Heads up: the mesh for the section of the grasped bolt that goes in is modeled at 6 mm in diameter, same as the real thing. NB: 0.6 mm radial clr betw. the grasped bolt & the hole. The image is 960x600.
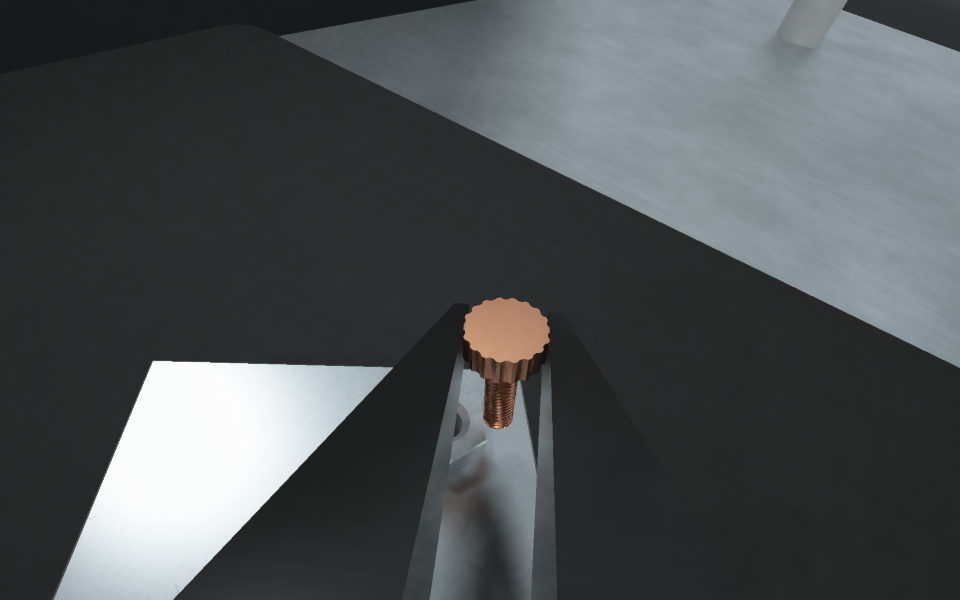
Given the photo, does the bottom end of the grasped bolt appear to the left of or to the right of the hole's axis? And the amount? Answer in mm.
Right, 9.6 mm
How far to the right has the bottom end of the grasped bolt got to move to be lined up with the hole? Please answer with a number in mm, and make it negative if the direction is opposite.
-9.6
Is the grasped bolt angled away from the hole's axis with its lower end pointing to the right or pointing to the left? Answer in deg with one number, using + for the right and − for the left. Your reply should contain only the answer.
9
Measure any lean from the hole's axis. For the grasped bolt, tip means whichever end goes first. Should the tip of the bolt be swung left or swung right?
It should be swung left.
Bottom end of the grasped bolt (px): (497, 417)
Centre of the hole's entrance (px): (445, 419)
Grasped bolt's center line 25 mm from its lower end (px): (506, 331)
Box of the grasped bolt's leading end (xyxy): [483, 404, 512, 429]
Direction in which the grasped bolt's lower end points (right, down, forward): [-0.03, 0.72, 0.69]
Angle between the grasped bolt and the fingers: 90 degrees
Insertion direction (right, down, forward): [-0.18, 0.68, 0.71]
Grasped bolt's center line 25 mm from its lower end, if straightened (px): (529, 336)
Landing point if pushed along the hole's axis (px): (494, 426)
